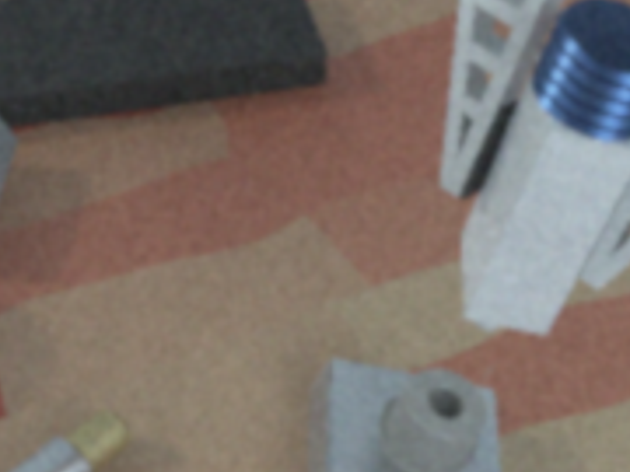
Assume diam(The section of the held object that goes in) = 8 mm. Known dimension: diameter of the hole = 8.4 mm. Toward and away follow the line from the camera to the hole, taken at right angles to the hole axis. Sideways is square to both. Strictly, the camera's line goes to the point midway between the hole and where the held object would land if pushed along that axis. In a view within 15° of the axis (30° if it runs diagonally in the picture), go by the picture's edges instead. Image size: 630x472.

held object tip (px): (486, 319)
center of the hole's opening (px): (446, 402)
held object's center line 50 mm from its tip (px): (580, 123)
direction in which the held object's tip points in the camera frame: [-0.26, 0.57, 0.78]
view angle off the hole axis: 43 degrees
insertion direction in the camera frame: [-0.30, 0.55, 0.78]
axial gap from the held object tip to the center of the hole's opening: 27.6 mm
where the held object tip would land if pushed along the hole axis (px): (439, 402)
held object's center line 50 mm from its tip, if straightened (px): (592, 129)
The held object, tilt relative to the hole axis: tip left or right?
right
